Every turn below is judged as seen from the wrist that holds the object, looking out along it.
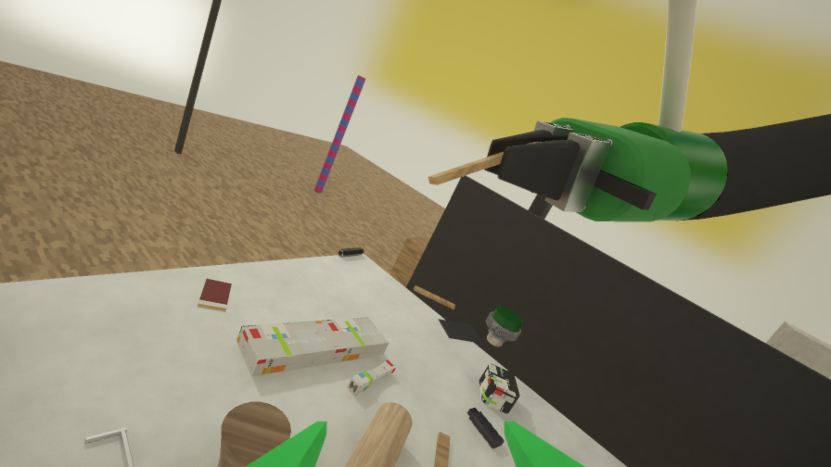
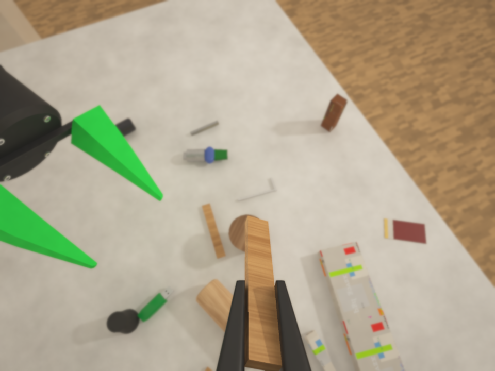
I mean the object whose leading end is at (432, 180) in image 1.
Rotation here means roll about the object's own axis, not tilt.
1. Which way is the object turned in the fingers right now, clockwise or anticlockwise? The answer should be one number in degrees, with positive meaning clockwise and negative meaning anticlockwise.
19
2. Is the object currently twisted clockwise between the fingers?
Yes
